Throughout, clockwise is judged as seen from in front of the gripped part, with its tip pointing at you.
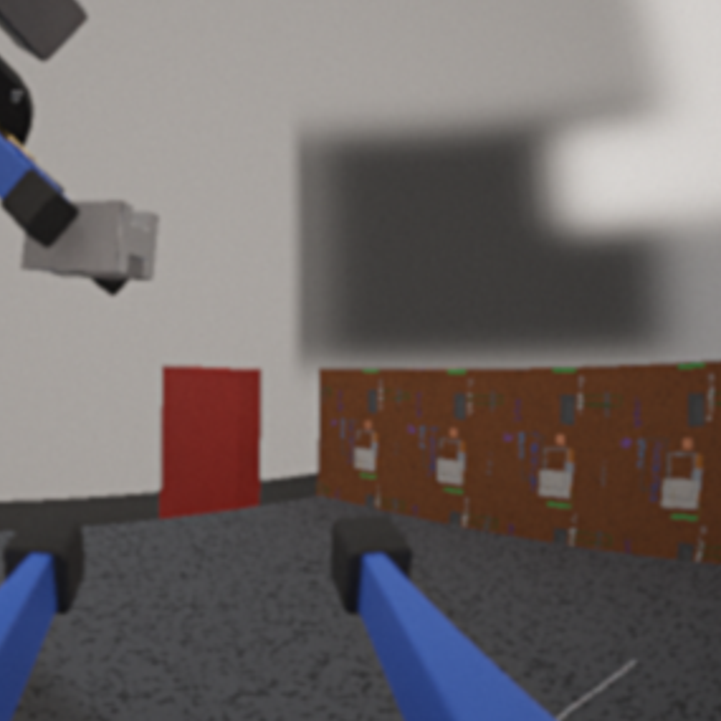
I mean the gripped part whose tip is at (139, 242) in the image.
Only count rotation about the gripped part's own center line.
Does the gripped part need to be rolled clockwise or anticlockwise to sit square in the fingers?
clockwise
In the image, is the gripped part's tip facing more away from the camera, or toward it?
toward
